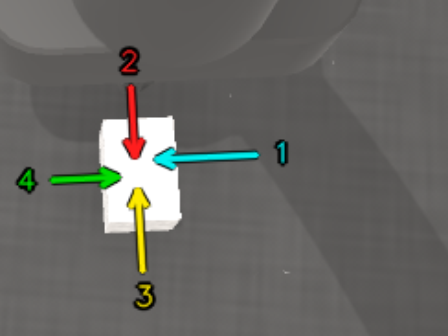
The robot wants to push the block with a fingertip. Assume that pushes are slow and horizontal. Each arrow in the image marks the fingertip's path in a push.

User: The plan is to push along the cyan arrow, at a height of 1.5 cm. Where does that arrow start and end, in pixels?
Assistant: From [256, 154] to [157, 159]

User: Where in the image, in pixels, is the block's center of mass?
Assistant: [138, 176]

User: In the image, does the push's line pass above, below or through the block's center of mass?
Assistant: Above it

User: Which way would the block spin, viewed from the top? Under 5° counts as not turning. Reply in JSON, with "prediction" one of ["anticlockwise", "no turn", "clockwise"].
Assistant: {"prediction": "anticlockwise"}
